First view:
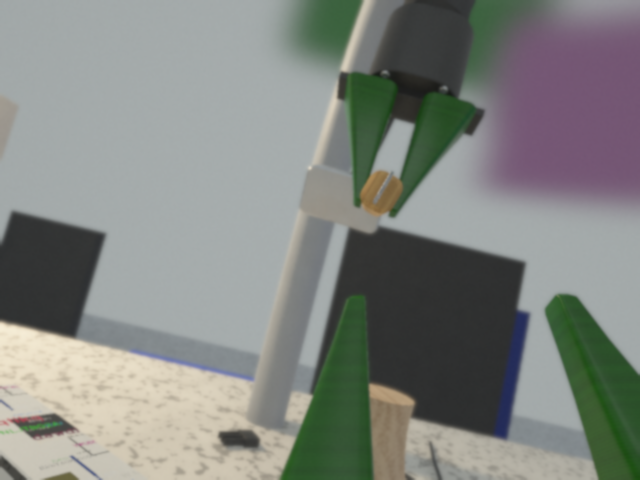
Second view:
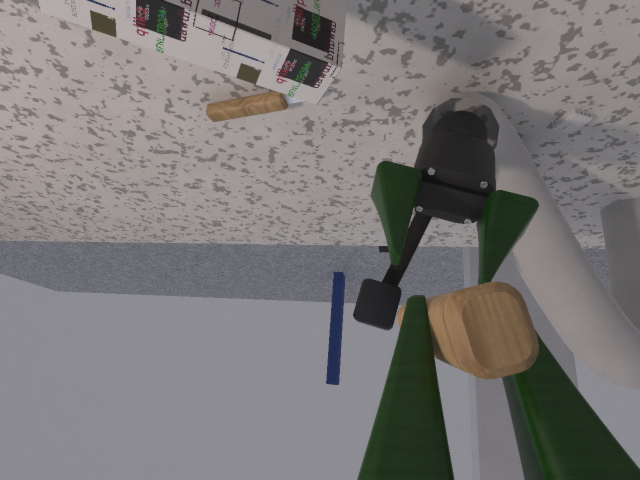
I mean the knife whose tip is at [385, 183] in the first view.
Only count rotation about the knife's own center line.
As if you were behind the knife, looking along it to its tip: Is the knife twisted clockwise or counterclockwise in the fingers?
Counterclockwise
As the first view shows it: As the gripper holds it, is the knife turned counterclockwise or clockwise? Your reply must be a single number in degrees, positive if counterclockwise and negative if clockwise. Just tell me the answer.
-13
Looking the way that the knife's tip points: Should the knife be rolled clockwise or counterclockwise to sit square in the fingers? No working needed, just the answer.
Clockwise
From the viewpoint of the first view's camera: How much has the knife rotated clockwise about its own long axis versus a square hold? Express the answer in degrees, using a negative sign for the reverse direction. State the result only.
13
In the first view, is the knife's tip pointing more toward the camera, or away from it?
Toward
